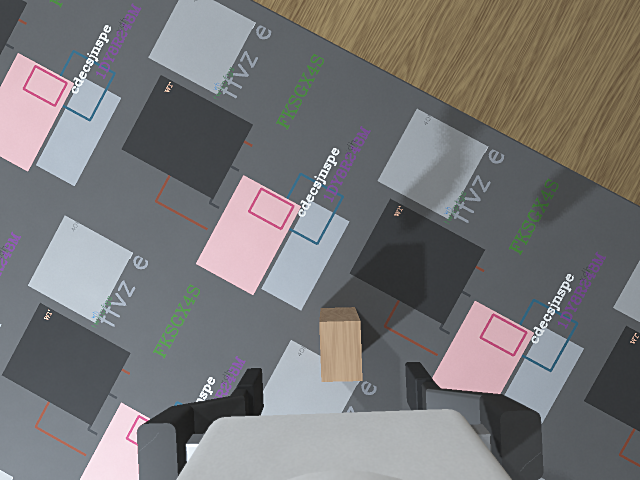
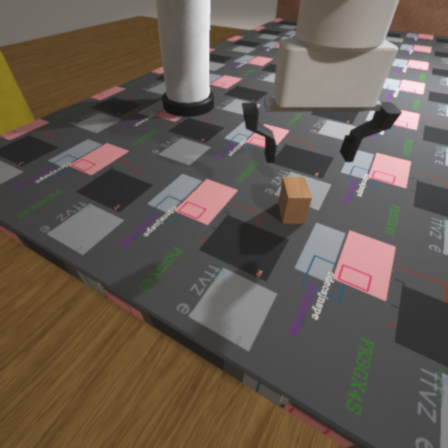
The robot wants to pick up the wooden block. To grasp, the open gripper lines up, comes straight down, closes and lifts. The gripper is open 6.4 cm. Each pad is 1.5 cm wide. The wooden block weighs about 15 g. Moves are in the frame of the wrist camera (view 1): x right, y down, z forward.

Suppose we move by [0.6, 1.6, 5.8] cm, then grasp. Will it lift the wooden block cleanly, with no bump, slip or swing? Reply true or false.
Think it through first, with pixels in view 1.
Open fingertips: [289, 370] and [391, 366]
Their height above the table: 0.8 cm
Way in: clear.
The fingers overlap it by 2.7 cm from their tips.
Width at the pads: 2.2 cm
Once gripped, the pads press on it head-on.
Weight: about 15 g
Center of mass: [339, 341], 1.6 cm horizontally from the middle of where it's gripped
The pads can hold that.
Answer: true
